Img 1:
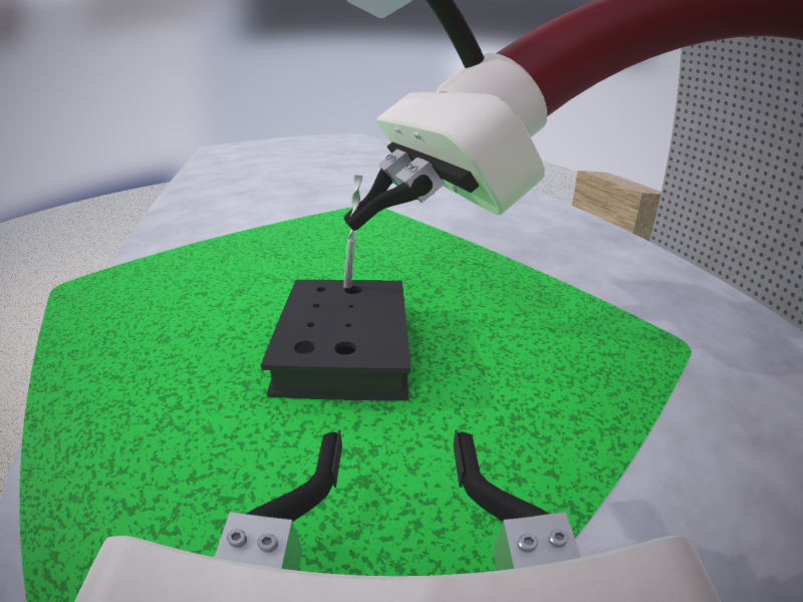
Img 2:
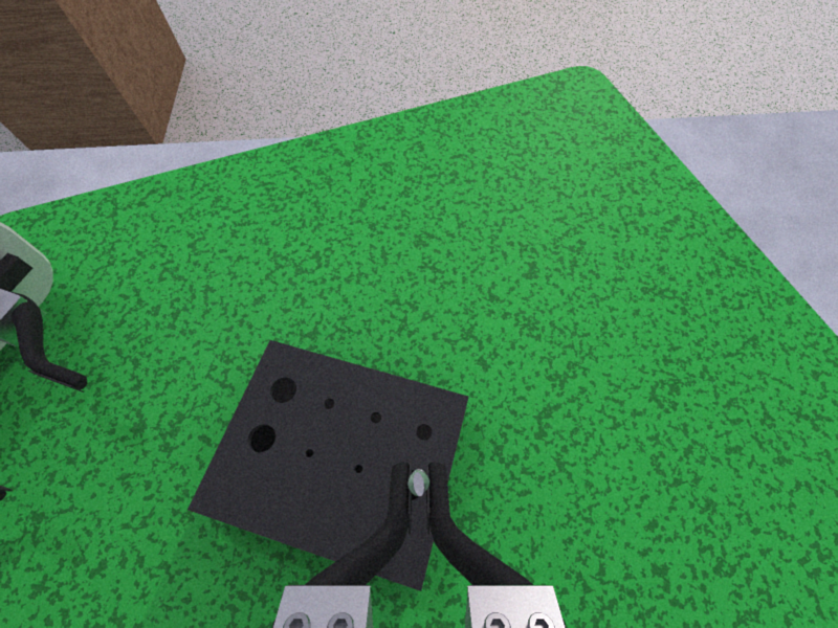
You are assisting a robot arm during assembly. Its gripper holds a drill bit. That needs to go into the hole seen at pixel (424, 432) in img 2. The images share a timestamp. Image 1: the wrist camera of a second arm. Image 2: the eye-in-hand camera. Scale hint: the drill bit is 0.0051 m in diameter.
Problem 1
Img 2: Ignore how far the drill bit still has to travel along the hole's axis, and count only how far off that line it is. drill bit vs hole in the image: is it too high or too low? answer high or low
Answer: low

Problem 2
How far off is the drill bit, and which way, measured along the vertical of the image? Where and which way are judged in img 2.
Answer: 16.6 mm toward the bottom

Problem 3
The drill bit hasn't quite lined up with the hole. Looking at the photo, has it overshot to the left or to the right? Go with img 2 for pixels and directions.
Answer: It has overshot to the left.

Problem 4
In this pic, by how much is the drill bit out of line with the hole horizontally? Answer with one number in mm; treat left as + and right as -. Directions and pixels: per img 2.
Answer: +2.1 mm

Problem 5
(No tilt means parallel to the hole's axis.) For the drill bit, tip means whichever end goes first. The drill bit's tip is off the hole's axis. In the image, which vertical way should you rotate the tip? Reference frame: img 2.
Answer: Down

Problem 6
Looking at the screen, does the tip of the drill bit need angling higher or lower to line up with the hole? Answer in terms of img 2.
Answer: Lower
